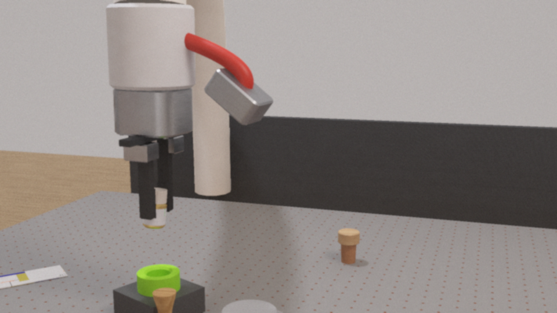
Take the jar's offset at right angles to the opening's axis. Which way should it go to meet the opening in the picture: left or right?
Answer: Right
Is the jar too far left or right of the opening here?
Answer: left
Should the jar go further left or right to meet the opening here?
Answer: right
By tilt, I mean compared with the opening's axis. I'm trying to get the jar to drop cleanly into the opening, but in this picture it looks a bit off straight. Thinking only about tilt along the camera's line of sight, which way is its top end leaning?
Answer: Away from the camera
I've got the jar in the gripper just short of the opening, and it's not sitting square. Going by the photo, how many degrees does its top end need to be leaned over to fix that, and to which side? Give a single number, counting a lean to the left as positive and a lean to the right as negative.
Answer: 6°
